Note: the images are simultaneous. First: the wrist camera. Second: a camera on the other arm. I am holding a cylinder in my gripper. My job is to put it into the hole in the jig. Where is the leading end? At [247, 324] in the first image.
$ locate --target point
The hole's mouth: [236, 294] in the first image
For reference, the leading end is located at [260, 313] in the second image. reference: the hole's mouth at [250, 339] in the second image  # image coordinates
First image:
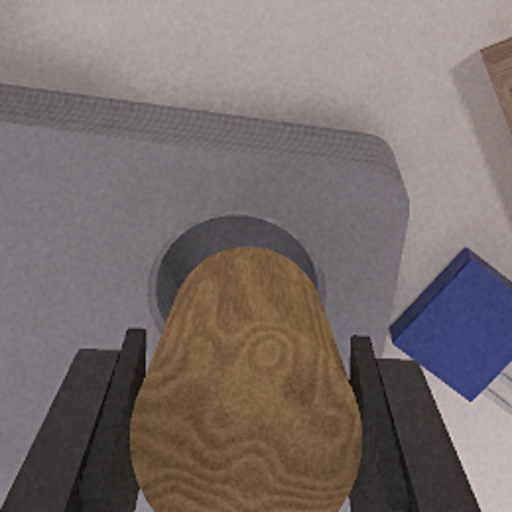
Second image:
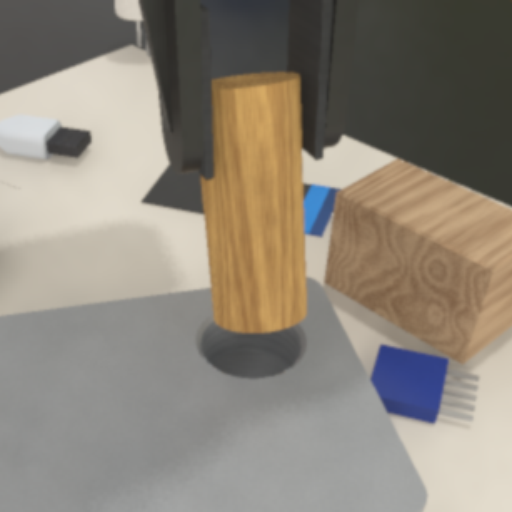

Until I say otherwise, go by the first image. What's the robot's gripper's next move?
Tilt the cylinder's back end 18° away from the viewer, pivoting on its leading end. Move the cylinder 1.7 mm to the left. Then push it straight in.

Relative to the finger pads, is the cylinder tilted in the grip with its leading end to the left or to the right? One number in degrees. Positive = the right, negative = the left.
0
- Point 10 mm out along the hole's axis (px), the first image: [234, 331]
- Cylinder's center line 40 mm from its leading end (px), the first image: [246, 409]
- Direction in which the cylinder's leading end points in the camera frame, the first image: [0.01, 0.06, 1.00]
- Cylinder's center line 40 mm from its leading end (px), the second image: [248, 127]
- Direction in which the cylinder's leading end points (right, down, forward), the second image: [0.11, 0.88, 0.47]
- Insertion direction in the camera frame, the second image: [0.03, 0.70, 0.71]
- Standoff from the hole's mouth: 7.6 mm
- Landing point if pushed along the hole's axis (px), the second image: [258, 339]
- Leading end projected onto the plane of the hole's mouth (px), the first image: [248, 297]

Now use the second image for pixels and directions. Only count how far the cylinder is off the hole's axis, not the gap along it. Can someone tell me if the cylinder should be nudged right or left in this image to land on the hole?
It should be nudged left.

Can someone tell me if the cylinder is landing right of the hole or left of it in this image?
It's landing right of it.
